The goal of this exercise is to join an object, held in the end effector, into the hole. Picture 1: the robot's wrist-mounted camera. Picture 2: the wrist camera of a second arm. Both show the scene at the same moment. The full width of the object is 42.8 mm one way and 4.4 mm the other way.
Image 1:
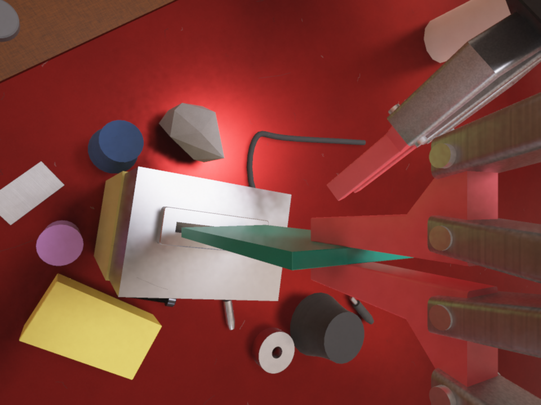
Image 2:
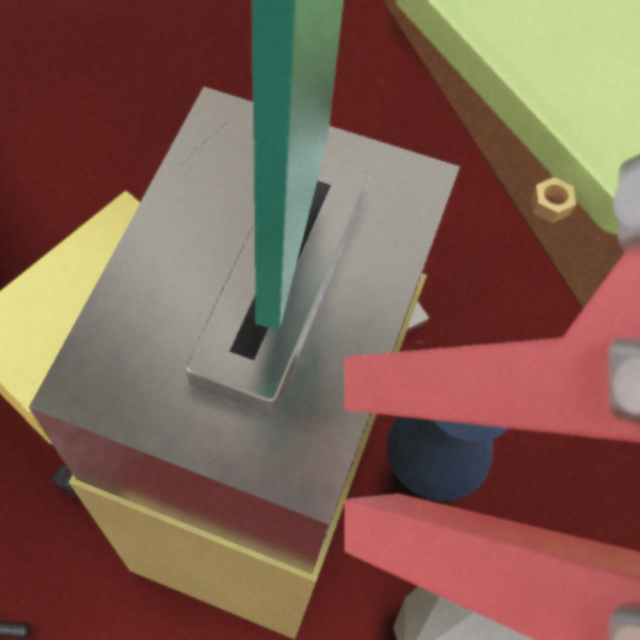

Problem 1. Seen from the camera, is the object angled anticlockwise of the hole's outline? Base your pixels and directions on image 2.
Yes
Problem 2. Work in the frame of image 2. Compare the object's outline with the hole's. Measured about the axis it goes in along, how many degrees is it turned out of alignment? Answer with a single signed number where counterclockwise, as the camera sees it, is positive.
+8.3 degrees
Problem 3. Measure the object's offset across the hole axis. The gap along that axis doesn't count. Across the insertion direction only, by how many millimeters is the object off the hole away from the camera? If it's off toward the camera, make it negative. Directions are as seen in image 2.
+0.6 mm
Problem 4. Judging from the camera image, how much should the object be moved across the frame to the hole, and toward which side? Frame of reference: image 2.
1.6 mm toward the left
